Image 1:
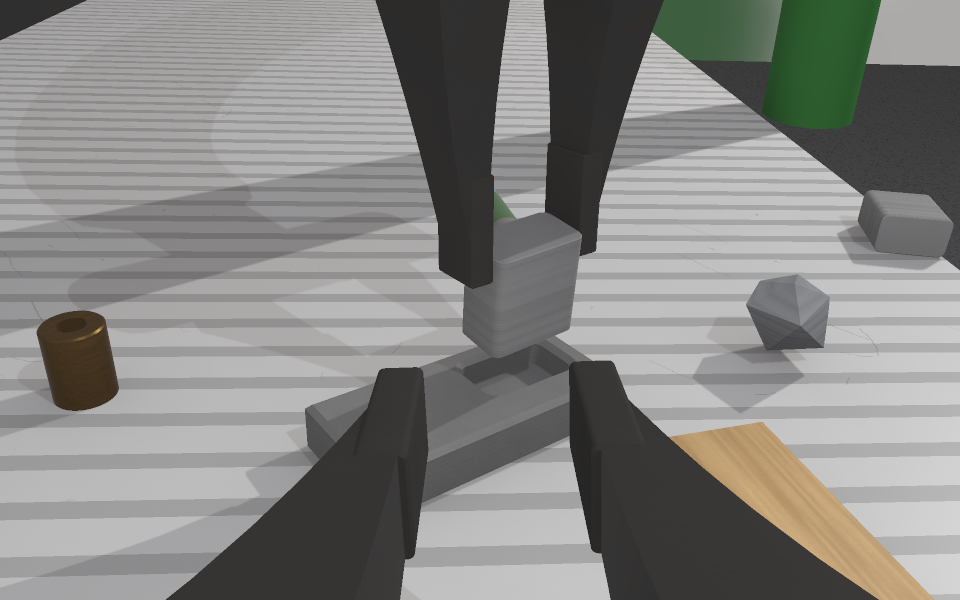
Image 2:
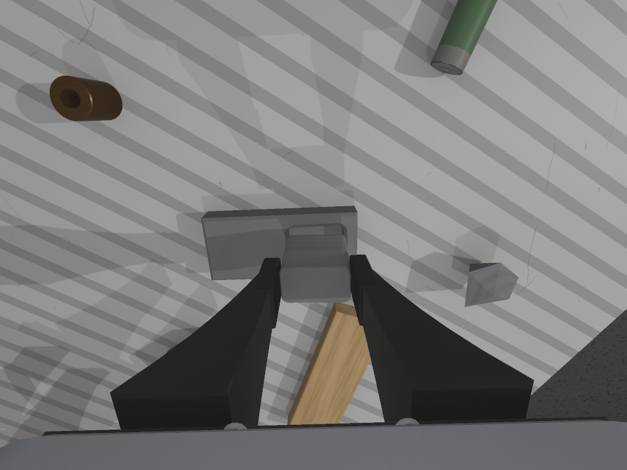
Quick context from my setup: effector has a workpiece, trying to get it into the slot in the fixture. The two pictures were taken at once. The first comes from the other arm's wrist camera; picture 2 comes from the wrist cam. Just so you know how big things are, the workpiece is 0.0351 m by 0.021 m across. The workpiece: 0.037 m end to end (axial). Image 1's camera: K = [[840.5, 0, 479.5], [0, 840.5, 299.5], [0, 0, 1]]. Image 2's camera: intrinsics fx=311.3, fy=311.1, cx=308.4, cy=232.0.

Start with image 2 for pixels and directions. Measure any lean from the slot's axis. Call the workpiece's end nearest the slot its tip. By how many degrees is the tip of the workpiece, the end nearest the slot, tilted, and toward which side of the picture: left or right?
3° to the right

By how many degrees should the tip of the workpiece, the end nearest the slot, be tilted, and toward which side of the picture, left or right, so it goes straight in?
3° to the left

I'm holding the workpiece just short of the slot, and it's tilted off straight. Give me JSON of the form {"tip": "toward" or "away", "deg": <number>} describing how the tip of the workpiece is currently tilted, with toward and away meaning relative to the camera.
{"tip": "toward", "deg": 5}

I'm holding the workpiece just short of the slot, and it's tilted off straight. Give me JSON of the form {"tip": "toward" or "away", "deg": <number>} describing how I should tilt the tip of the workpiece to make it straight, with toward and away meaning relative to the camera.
{"tip": "away", "deg": 5}

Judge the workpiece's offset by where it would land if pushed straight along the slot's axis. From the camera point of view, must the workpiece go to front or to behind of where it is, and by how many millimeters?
To behind, 1.1 mm
